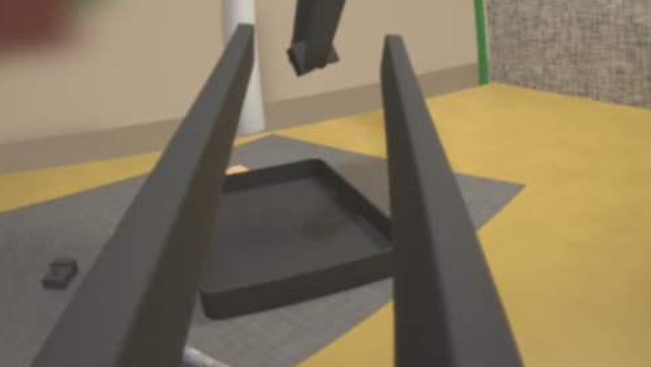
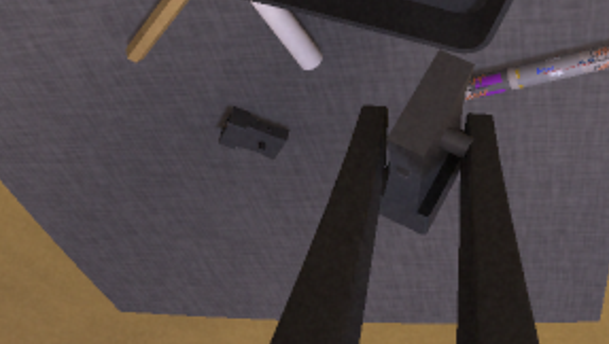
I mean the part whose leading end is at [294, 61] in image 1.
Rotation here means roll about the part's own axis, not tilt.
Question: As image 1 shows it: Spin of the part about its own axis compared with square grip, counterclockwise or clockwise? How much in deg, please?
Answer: 22 deg counterclockwise

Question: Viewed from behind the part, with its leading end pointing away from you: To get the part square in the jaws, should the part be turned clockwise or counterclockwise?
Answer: Counterclockwise

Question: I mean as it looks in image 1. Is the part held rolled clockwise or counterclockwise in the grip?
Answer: Counterclockwise

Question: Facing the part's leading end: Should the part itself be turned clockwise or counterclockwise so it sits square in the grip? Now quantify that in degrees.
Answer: 22 deg clockwise
